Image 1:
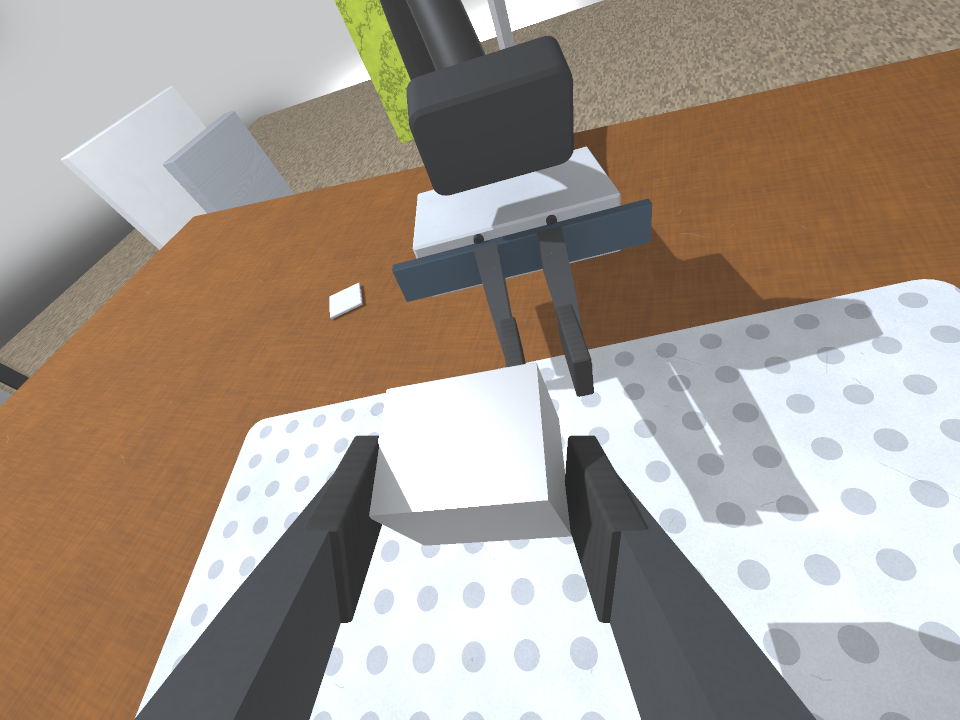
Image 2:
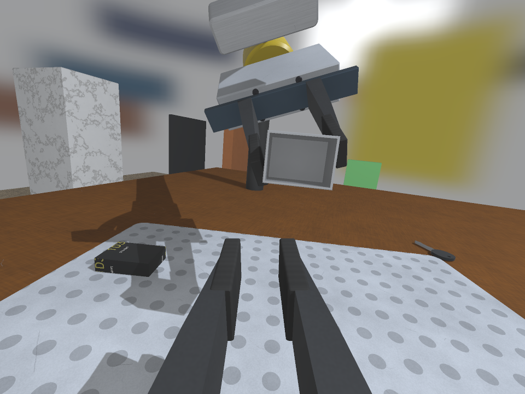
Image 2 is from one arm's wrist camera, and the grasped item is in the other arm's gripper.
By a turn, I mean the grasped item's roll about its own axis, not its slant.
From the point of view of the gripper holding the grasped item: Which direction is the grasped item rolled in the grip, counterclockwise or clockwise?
Counterclockwise

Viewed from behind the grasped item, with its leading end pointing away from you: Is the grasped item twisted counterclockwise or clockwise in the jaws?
Counterclockwise

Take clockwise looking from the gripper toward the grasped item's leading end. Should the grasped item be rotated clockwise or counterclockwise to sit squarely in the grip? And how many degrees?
Clockwise, 19 degrees

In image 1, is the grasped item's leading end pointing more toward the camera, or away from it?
Away
